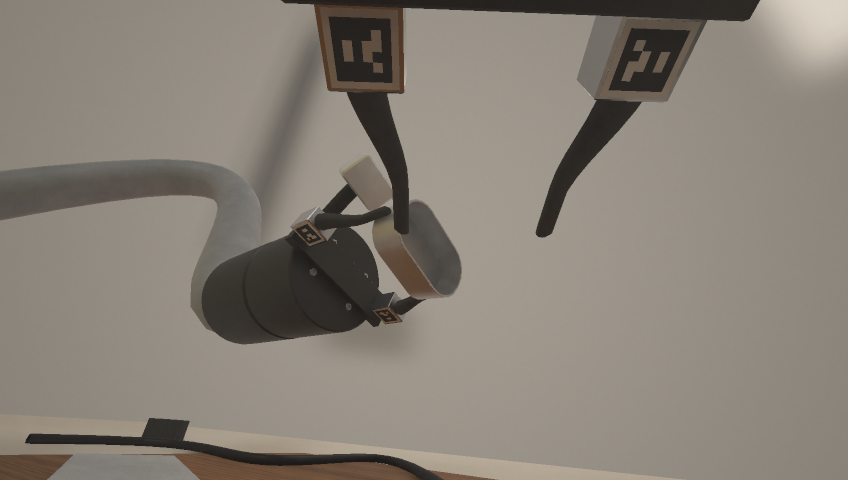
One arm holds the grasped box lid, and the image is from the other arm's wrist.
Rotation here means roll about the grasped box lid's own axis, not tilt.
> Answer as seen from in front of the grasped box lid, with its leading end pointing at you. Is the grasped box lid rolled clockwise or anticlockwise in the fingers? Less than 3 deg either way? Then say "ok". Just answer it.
Clockwise

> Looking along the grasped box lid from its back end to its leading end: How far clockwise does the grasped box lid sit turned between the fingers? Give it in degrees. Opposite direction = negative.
-4

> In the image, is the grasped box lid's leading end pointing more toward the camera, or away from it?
Toward

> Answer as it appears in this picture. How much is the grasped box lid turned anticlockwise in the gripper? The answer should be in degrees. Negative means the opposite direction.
-4
